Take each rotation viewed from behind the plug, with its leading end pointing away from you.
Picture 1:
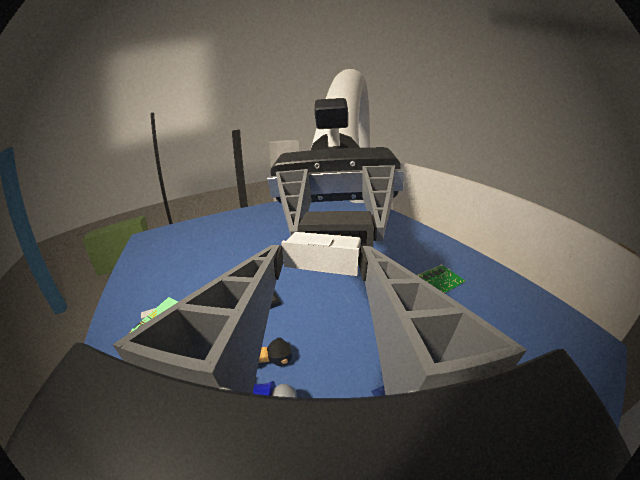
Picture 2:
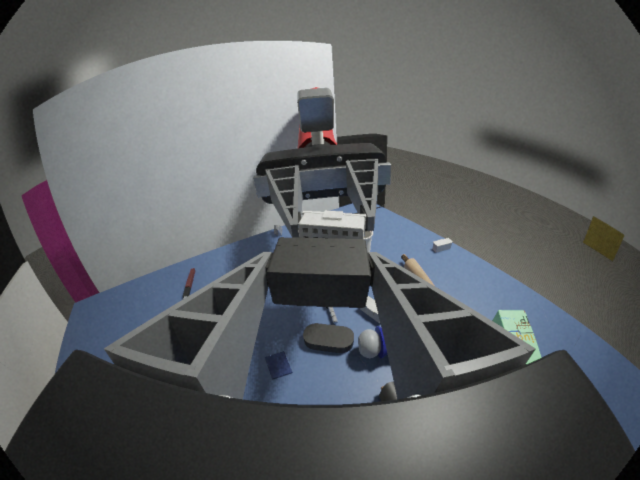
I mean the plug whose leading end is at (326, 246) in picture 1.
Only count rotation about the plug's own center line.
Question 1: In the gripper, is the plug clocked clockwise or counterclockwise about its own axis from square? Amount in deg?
counterclockwise, 2°
